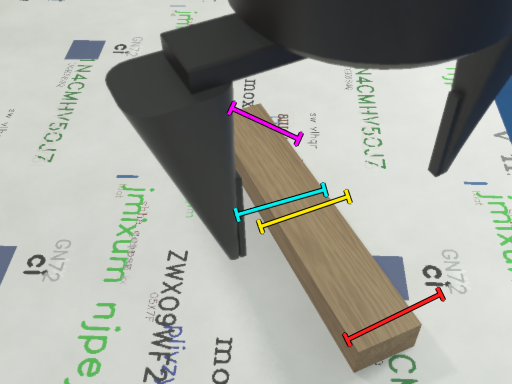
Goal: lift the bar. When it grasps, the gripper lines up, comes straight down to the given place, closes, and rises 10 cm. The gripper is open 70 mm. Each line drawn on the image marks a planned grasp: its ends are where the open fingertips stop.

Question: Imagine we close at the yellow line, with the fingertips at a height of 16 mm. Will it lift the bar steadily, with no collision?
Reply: Yes

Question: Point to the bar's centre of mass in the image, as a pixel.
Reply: [299, 214]
